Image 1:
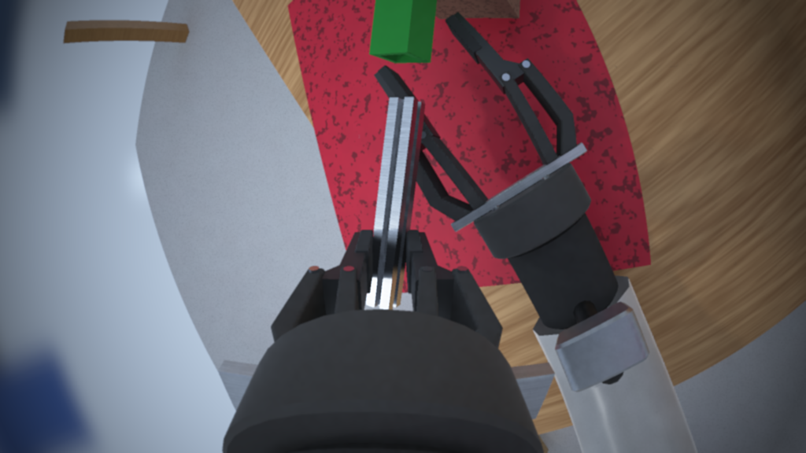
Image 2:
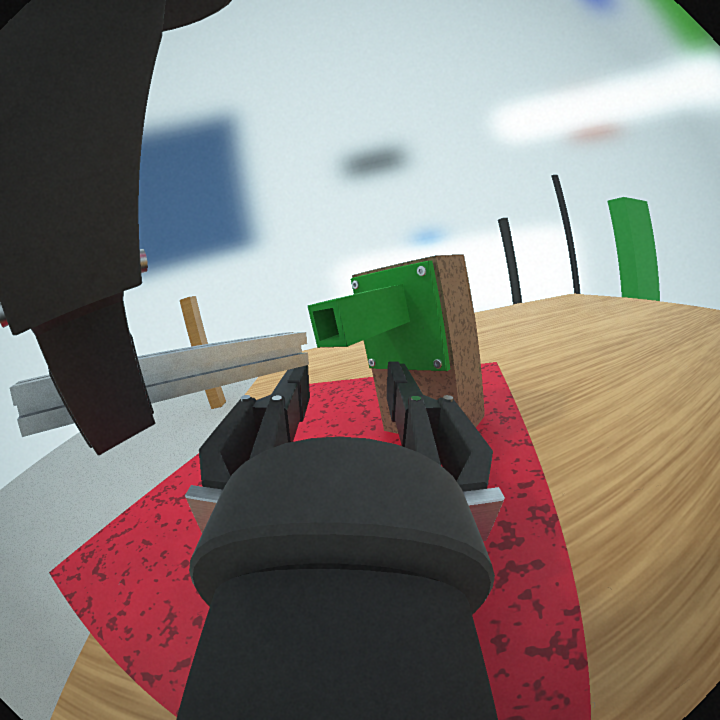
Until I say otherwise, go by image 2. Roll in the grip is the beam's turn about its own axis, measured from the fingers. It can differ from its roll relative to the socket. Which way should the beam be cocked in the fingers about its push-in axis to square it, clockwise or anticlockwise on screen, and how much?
clockwise, 30°
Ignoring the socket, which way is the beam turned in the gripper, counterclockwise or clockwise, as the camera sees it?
It's turned counterclockwise in the gripper.
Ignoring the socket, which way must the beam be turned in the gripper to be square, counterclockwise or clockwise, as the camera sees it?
It must be turned clockwise in the gripper.
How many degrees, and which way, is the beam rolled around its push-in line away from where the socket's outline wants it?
4° clockwise.
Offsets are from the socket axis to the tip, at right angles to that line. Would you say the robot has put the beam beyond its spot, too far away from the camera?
No
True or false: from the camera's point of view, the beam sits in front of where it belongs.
True
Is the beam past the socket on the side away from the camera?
No
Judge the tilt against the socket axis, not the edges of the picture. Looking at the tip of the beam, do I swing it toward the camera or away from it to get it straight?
Toward
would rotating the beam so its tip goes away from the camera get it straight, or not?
no
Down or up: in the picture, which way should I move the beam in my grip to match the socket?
up
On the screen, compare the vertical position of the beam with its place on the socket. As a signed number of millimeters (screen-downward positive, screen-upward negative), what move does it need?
-6.0 mm
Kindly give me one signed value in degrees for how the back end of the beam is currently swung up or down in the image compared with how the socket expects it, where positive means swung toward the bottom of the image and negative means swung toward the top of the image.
-8°
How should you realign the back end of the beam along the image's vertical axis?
Tilt it down
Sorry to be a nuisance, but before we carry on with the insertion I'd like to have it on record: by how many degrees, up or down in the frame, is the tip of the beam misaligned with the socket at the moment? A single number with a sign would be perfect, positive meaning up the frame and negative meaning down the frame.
-8°
